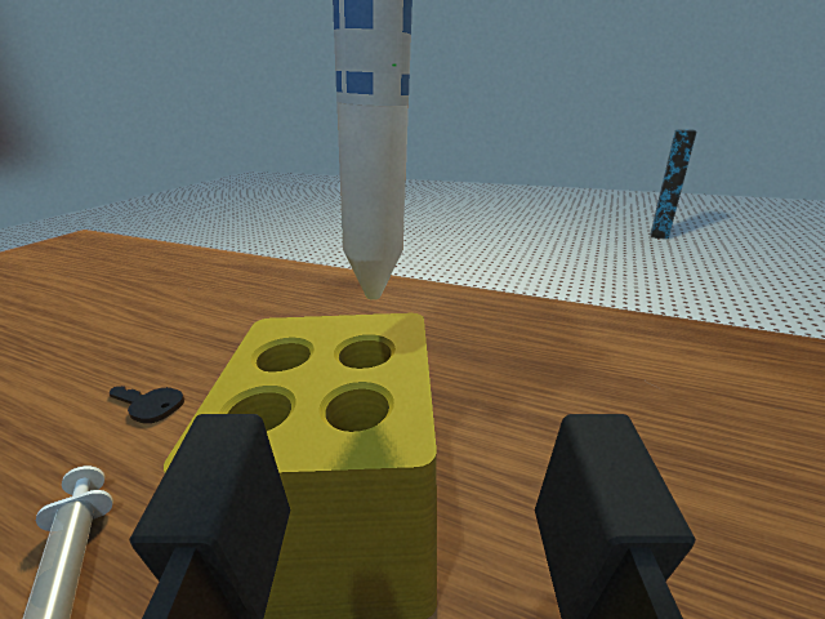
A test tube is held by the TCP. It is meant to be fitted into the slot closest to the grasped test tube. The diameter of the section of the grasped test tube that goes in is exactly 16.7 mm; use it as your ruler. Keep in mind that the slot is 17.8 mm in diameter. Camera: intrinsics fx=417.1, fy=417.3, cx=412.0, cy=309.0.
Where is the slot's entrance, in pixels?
[364, 350]
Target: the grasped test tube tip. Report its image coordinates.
[373, 296]
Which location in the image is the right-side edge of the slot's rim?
[391, 347]
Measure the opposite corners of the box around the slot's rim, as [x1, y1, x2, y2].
[338, 336, 390, 365]
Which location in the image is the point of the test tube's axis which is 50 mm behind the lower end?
[372, 109]
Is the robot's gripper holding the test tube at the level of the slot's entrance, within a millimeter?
no
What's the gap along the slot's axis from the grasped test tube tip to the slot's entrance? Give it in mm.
24 mm
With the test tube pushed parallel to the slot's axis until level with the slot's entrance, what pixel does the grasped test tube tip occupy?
[378, 362]
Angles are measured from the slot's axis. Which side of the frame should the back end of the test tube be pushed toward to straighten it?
Left
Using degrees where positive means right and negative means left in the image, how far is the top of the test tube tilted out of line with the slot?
4°
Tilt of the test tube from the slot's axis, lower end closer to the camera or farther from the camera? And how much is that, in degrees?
farther, 2°
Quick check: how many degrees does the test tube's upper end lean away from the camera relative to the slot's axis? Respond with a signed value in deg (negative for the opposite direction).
-2
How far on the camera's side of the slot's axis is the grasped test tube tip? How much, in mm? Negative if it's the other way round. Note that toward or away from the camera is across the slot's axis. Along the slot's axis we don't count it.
8
